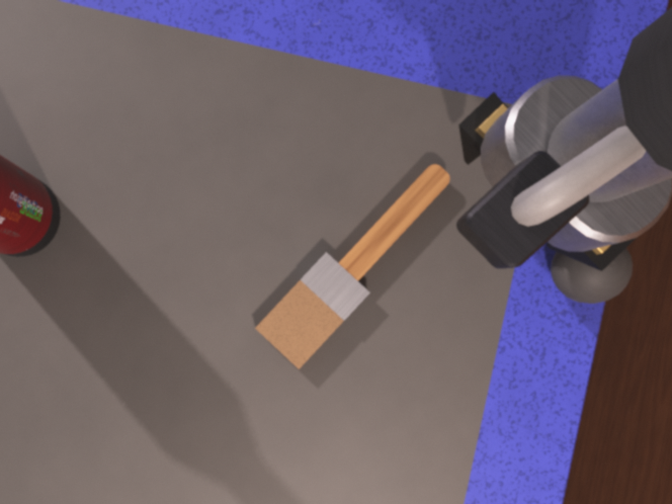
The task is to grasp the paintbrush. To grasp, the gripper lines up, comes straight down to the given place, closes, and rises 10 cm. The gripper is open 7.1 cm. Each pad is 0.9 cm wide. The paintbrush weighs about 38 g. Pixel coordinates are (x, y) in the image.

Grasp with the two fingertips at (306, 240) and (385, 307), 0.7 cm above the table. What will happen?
It's held firmly, and lifts cleanly.
